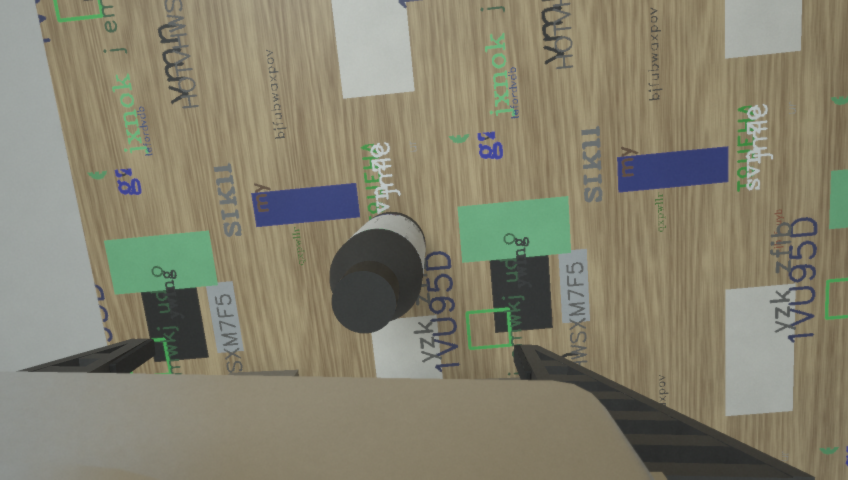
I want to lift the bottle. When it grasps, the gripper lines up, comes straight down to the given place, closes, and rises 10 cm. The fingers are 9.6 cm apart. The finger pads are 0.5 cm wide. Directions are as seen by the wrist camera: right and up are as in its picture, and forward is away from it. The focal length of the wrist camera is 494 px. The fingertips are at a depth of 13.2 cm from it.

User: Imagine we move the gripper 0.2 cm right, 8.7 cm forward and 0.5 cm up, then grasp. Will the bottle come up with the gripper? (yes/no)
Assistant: yes

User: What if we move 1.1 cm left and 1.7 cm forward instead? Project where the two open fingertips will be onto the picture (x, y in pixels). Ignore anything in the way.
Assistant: (148, 335) and (465, 339)

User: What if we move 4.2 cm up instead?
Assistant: (155, 192) and (513, 195)
